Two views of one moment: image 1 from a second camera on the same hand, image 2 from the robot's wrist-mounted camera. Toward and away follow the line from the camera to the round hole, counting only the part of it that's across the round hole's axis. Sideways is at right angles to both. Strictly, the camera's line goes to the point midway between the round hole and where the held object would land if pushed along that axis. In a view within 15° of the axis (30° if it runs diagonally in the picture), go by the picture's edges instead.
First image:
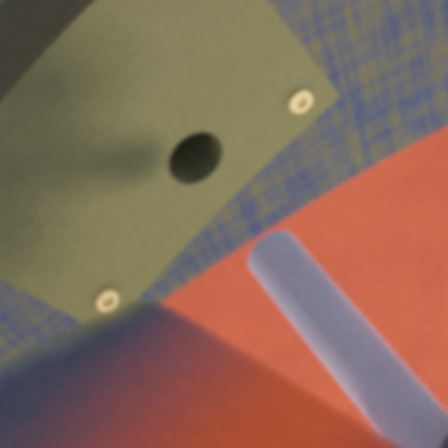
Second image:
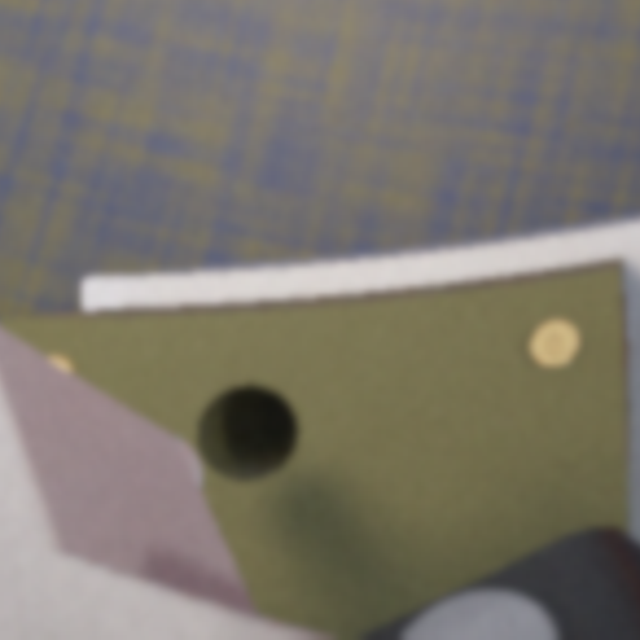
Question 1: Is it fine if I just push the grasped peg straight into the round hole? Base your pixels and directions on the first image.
Yes. It's lined up and straight, so guide it straight in.
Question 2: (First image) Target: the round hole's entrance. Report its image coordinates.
[195, 158]
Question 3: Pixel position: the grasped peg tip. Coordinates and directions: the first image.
[272, 253]
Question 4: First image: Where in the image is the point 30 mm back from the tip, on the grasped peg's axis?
[401, 409]
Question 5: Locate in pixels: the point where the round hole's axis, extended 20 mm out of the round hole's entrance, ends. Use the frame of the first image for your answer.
[250, 225]
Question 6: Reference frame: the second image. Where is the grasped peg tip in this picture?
[152, 478]
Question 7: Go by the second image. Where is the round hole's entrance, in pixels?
[247, 433]
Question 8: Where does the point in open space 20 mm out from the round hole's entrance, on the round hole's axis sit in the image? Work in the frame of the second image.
[180, 466]
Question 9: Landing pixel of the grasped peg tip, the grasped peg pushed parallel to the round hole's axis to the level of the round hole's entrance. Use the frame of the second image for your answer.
[248, 432]
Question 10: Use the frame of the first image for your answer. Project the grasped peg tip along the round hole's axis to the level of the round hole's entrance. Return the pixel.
[195, 159]
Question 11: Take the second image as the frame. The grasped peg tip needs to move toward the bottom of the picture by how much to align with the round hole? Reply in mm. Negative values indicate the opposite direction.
0.1
